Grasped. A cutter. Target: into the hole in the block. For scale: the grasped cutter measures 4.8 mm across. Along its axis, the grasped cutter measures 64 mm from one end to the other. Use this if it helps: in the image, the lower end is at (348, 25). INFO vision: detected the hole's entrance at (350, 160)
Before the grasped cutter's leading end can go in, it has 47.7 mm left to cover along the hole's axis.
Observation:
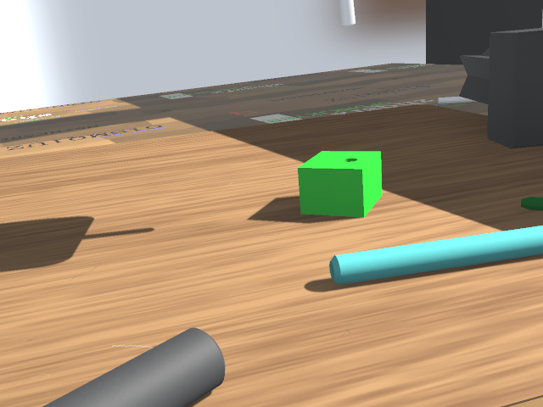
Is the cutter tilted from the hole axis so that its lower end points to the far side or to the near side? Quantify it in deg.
3° to the far side

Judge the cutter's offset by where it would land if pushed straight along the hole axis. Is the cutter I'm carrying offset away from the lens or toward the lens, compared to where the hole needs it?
It's offset toward the lens.

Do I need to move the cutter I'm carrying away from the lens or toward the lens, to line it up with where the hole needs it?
I need to move it away from the lens.

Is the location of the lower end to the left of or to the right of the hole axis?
Right

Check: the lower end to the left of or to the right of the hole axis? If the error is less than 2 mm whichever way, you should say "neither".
neither

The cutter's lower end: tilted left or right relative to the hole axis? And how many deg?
4° right

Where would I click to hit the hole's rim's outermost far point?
(350, 158)

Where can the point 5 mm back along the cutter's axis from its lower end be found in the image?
(347, 10)

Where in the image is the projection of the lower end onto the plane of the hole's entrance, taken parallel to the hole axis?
(354, 162)

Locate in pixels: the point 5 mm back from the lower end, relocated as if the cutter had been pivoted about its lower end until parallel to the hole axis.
(348, 10)
